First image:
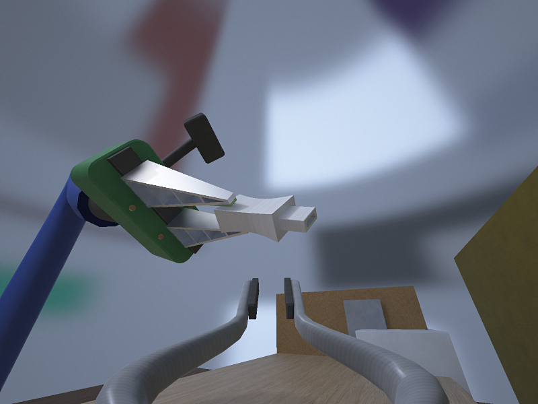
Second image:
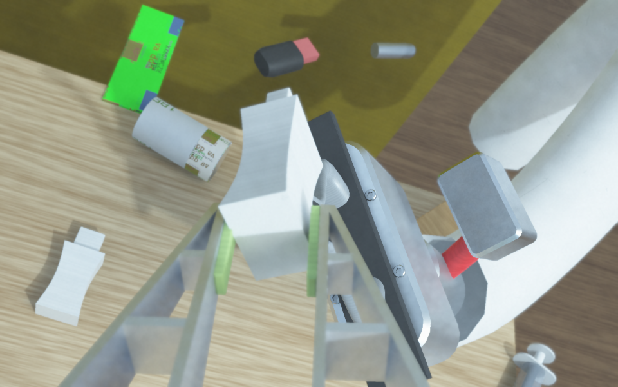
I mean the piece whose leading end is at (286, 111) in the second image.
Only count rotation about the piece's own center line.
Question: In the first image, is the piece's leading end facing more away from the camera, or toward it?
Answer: toward

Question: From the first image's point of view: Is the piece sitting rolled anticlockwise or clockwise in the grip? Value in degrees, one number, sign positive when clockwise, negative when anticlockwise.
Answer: 17
